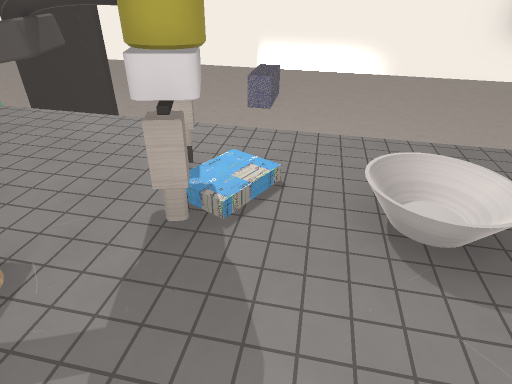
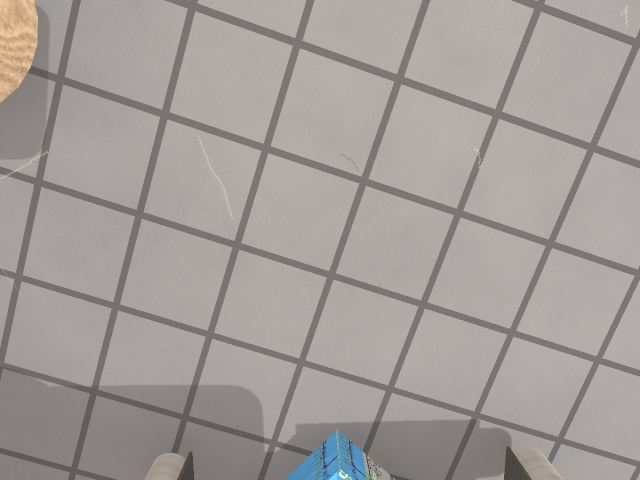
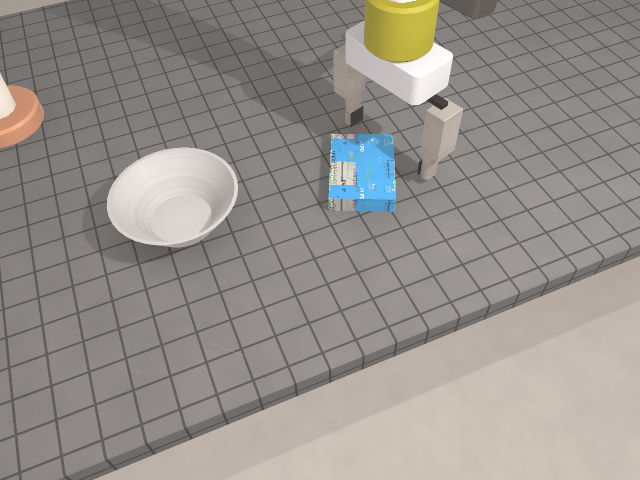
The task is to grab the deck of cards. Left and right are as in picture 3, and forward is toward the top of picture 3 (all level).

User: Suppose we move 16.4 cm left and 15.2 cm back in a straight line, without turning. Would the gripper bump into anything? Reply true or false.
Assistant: true
